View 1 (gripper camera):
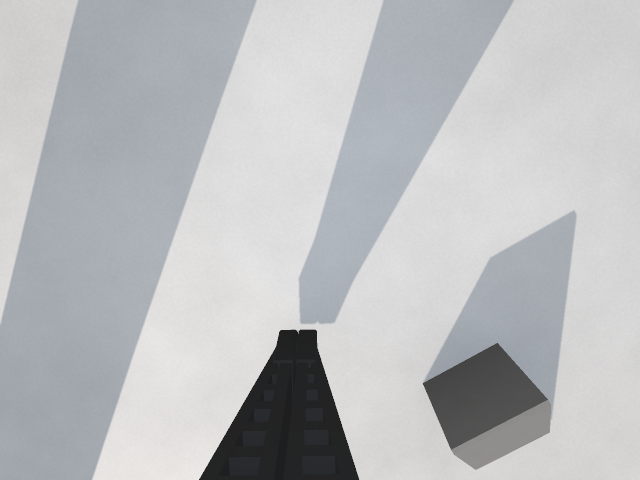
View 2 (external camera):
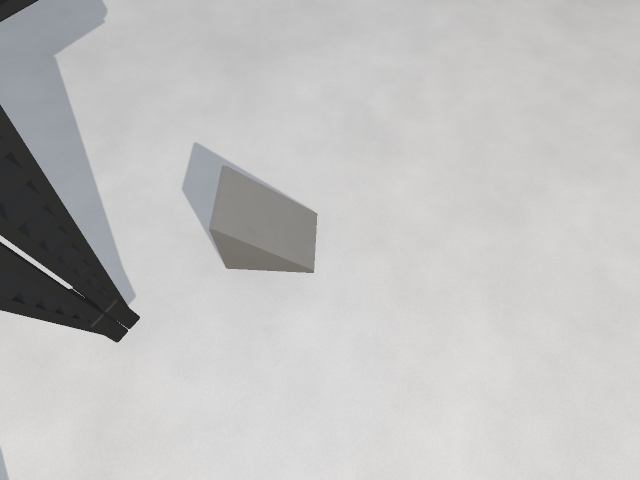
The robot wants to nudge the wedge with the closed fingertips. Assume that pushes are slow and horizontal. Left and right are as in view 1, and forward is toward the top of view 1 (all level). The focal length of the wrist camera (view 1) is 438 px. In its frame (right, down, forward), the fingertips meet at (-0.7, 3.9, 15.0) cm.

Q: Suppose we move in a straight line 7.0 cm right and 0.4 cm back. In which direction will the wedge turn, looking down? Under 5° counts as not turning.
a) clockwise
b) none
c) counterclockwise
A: a
